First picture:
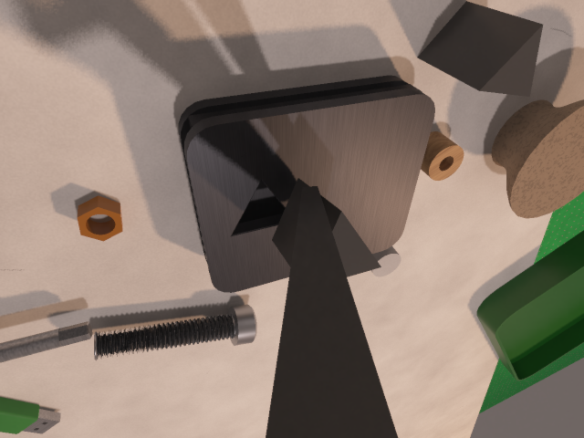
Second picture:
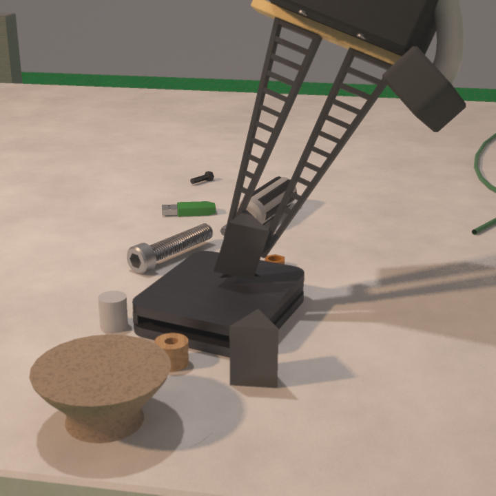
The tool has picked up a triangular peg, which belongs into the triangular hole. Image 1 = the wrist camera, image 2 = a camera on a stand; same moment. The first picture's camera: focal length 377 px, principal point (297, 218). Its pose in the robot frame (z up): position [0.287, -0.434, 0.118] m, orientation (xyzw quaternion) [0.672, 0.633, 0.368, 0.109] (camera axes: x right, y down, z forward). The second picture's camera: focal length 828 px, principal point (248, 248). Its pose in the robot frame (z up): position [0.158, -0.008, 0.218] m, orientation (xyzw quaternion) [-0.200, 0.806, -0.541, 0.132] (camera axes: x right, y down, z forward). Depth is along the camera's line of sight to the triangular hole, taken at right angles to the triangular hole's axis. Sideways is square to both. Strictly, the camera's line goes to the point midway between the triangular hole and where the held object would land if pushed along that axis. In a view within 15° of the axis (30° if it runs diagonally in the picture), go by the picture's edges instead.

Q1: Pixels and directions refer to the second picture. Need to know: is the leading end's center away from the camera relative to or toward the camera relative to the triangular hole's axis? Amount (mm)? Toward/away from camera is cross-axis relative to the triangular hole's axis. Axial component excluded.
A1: 11.2 mm toward
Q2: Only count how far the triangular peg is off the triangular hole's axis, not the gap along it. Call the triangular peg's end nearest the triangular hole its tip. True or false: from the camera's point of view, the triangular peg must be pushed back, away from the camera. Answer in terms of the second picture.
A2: True
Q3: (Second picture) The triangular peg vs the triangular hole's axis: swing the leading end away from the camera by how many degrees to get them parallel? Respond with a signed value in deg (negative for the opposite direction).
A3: -7
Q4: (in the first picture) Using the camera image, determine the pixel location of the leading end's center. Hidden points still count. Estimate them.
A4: (301, 214)
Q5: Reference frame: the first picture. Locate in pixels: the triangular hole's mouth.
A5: (263, 213)
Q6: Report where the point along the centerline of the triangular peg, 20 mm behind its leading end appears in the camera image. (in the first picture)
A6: (324, 238)
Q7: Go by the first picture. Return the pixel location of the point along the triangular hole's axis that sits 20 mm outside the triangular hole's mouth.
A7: (282, 251)
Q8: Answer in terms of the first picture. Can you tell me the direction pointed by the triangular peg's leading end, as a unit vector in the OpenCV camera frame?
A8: [-0.34, -0.36, 0.87]
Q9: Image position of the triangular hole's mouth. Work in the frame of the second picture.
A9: (239, 272)
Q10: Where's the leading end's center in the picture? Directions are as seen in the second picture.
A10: (232, 269)
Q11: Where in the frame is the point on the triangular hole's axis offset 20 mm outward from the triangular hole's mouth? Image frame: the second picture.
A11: (239, 240)
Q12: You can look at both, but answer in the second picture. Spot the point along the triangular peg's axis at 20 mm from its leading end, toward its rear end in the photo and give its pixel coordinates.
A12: (242, 240)
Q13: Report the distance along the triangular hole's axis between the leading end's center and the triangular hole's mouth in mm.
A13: 6.7 mm
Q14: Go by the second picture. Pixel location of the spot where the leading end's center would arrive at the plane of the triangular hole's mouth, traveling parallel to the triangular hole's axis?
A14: (232, 279)
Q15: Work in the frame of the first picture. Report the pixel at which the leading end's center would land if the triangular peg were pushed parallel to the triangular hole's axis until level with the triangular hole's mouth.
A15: (294, 203)
